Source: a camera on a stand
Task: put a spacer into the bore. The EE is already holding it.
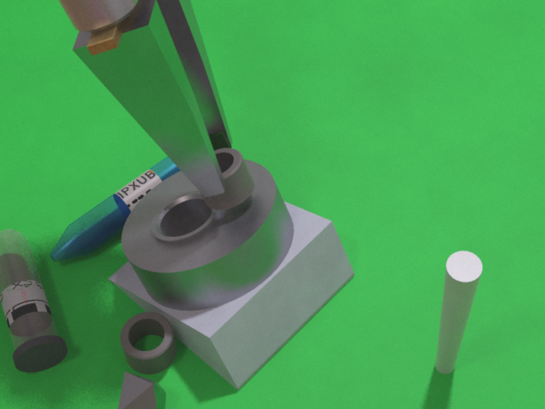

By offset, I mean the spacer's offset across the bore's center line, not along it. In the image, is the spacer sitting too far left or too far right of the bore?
Right
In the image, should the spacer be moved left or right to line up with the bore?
Left
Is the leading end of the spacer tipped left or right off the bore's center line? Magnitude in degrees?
0°
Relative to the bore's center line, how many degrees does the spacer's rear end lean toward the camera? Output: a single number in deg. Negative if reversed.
0
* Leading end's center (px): [229, 191]
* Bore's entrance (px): [184, 215]
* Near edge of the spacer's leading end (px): [237, 205]
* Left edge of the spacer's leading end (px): [206, 203]
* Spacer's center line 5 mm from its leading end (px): [226, 185]
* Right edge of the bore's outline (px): [209, 202]
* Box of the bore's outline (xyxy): [158, 196, 210, 234]
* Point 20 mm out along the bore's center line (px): [171, 189]
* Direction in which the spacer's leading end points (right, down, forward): [0.34, 0.73, 0.59]
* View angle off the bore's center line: 55°
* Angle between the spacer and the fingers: 2°
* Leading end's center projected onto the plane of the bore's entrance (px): [233, 199]
